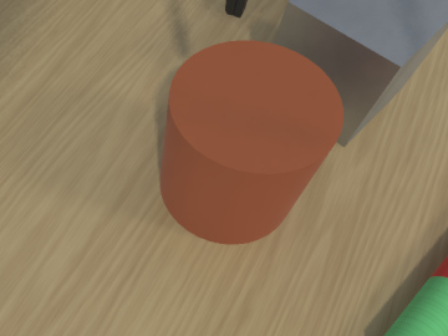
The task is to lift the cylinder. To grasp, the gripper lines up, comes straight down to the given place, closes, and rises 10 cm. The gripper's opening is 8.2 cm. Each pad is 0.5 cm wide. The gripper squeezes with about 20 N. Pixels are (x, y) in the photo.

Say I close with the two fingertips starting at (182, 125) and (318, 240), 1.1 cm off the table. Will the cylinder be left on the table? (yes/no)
no
